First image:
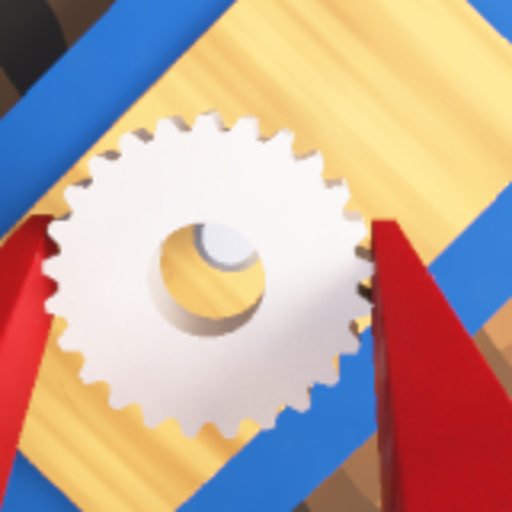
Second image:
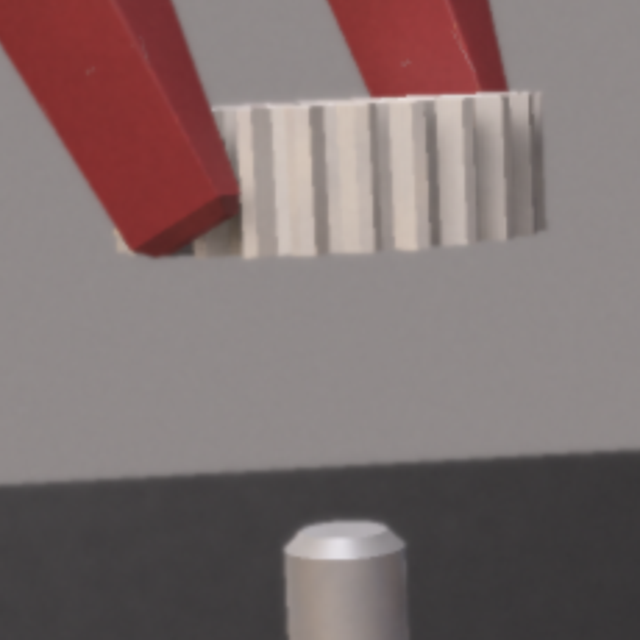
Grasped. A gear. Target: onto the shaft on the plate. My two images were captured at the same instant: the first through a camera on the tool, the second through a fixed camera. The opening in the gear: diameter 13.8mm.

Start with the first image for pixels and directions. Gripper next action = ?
It's lined up and straight, so push it straight on.
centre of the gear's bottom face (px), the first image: [214, 264]
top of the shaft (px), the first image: [229, 237]
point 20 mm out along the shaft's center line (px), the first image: [219, 256]
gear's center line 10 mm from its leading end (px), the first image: [208, 277]
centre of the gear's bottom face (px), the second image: [330, 238]
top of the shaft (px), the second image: [343, 530]
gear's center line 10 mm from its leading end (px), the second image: [325, 127]
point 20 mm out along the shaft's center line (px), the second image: [333, 314]
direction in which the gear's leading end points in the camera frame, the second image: [0.05, 0.99, 0.14]
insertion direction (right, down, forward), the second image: [0.05, 0.99, 0.14]
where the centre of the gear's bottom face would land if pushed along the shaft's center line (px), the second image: [343, 530]
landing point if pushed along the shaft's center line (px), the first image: [229, 237]
